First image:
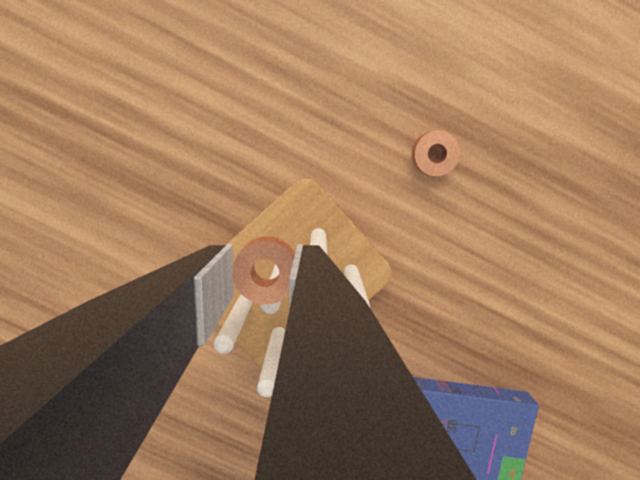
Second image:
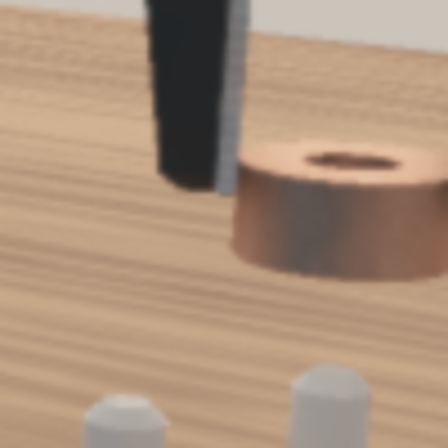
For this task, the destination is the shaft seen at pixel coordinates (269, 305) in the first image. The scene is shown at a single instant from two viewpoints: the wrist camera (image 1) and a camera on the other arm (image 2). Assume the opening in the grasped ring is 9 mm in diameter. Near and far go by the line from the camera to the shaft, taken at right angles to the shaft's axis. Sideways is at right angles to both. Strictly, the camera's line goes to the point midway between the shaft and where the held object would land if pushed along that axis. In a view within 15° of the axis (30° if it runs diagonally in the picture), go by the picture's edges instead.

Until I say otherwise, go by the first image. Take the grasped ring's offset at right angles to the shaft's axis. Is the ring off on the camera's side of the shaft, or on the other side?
the camera's side
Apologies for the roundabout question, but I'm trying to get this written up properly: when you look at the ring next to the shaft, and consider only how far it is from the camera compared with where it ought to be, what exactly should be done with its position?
Move it farther from the camera
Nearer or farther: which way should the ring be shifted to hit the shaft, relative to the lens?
Farther
